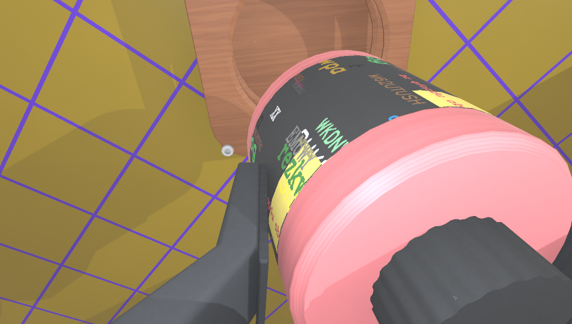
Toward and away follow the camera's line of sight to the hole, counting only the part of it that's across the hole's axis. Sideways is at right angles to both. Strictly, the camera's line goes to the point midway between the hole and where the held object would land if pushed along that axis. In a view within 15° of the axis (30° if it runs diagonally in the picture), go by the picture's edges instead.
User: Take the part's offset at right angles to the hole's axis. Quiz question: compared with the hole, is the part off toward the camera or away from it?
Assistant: Away from it
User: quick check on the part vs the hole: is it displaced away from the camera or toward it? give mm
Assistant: away from the camera, 14 mm
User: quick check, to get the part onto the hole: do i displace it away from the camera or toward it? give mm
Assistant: toward the camera, 14 mm
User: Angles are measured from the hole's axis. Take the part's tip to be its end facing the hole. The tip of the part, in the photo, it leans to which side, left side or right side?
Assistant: left
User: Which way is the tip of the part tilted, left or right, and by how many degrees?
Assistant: Left, 7 degrees
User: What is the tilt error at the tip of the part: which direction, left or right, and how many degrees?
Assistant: Left, 7°
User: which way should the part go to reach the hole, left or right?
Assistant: right
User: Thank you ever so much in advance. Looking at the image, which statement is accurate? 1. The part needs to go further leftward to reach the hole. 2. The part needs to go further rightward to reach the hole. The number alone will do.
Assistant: 2
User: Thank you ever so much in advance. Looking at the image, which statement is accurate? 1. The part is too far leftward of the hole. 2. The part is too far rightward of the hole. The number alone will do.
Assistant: 1
